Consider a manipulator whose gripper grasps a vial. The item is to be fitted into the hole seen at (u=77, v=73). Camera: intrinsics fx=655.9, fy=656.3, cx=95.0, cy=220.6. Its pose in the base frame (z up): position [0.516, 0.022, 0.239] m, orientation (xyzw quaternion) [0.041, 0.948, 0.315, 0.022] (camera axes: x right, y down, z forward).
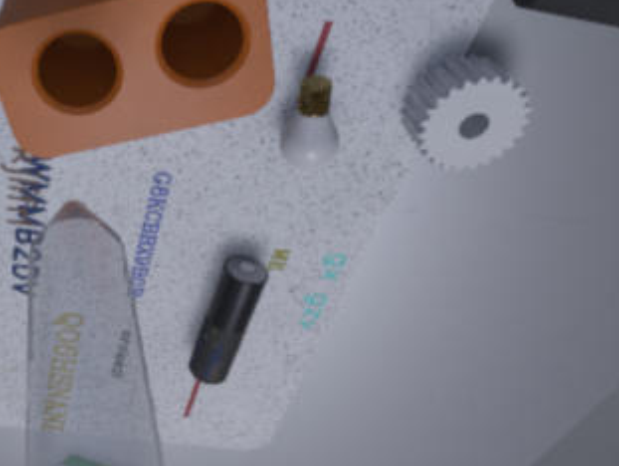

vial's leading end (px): (72, 208)
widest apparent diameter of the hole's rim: 81 px
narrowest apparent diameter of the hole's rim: 75 px
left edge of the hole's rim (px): (36, 70)
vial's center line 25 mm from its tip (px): (78, 270)
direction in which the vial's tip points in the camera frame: [-0.08, -0.58, 0.81]
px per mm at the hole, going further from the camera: 3.1
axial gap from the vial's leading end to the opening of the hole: 45.2 mm
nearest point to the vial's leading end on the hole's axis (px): (70, 152)
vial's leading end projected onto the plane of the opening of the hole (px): (79, 124)

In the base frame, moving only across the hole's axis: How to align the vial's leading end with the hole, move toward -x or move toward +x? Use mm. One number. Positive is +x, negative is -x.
-1.2

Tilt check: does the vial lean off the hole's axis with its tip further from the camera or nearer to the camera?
further

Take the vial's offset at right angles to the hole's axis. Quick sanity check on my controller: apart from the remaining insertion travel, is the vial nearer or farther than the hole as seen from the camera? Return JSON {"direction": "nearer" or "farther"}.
{"direction": "farther"}

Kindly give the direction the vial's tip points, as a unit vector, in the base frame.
[0.09, 0.02, -1.00]

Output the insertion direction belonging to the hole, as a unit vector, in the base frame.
[0.00, 0.00, -1.00]

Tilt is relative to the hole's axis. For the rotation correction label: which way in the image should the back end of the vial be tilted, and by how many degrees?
Left, 5.1°

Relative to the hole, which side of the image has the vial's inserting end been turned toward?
Left
